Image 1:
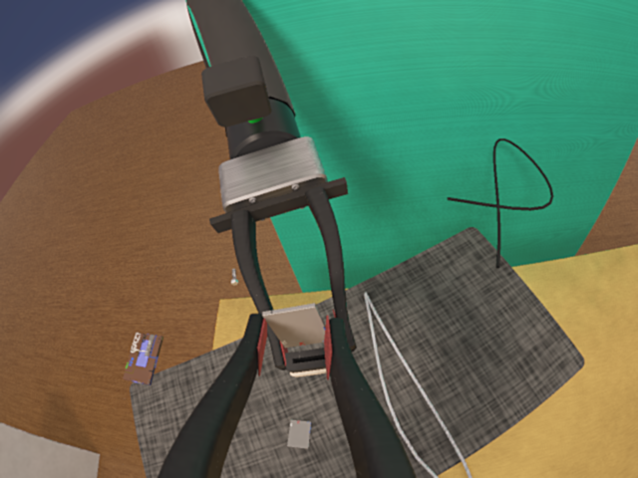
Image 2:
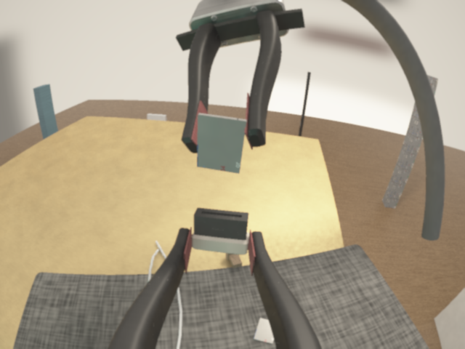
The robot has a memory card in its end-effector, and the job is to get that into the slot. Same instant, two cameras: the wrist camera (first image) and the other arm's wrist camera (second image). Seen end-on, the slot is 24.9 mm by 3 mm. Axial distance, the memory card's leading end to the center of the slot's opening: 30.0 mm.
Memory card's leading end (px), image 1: [307, 342]
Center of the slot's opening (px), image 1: [313, 358]
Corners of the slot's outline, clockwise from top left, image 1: [292, 358], [333, 352], [334, 357], [292, 363]
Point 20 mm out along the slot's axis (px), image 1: [307, 353]
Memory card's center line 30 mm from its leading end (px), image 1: [289, 311]
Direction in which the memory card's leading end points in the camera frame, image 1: [0.24, 0.69, 0.68]
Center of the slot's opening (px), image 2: [221, 214]
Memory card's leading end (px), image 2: [218, 169]
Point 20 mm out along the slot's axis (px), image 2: [222, 184]
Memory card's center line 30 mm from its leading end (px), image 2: [221, 120]
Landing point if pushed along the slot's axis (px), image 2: [216, 216]
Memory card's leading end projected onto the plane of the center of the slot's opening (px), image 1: [316, 351]
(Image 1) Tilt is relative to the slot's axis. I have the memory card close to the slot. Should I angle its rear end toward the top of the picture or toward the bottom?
Bottom
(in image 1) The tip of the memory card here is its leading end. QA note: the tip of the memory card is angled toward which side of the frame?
Right
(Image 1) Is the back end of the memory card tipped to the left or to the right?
left
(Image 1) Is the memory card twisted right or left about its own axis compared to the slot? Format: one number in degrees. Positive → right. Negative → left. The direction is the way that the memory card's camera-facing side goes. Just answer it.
-1
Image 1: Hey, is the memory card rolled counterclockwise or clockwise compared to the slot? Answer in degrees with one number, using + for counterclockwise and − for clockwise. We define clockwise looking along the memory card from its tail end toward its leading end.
-1
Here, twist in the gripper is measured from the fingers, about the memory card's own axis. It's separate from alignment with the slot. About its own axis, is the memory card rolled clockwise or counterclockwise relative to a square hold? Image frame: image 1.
Counterclockwise
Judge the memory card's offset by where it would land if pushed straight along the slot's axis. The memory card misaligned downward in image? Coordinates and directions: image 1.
No
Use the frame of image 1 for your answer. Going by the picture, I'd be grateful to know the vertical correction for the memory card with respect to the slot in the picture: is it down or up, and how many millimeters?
Down, 3.9 mm
